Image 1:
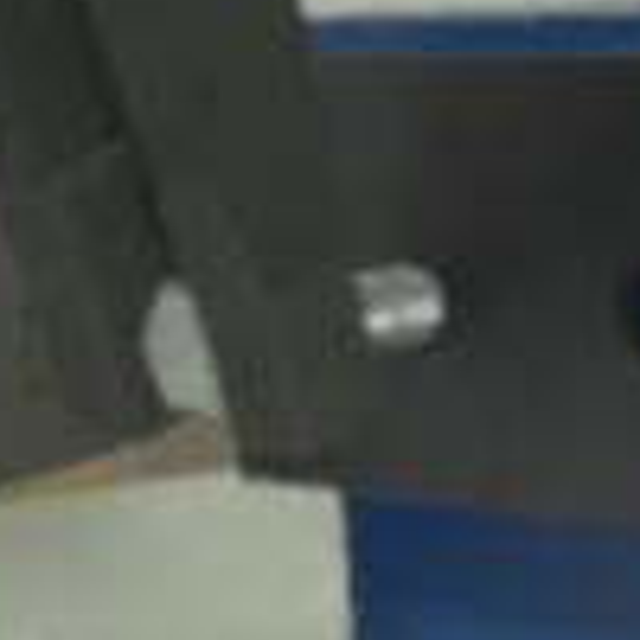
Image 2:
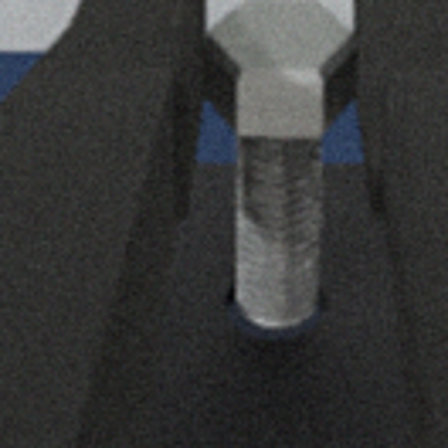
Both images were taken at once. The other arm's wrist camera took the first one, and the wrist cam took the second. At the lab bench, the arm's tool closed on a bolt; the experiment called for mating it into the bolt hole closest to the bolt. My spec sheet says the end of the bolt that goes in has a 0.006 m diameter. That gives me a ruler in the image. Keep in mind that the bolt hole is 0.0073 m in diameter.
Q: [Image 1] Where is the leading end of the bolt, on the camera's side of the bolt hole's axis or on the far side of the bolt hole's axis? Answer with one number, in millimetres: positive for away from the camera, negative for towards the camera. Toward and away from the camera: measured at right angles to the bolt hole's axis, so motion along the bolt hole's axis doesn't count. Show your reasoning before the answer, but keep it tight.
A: Image 1: tip at [416, 302], bolt hole at [419, 302]
Image 2: tip at [277, 299], bolt hole at [274, 301]
Let g be the gap along the axis, d the offset away from image 1's camera, and s the offset downward in image 1
s ≈ 0.0 mm
In image 1 it looks 0.3 mm out along the axis: 0.73 g + 0.68 d = 0.3
In image 2 it looks 0.2 mm across the axis (right is positive): 0.99 d - 0.17 s = 0.2
Solving: g = 0.2 mm, d = 0.2 mm
Answer: 0.2
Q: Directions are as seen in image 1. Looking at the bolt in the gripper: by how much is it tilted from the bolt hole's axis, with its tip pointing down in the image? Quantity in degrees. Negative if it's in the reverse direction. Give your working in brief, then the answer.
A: Tip at [416, 302]
20 mm back along its center line: [220, 342]
If it were straight, that would be at [221, 340]
The difference has a component of 1.3 px down in the image
At about 13.47 px/mm, that's 1.3 / 13.47 = 0.1 mm
Its rear end leans asin(0.1 / 20) = 0° that way
Answer: 0
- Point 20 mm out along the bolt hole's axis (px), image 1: [225, 340]
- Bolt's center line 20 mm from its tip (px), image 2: [279, 76]
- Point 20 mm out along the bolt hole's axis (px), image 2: [274, 79]
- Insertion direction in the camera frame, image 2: [0.00, 0.89, 0.46]
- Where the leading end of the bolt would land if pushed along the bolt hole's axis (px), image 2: [277, 301]
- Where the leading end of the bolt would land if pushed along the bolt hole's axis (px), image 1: [417, 302]
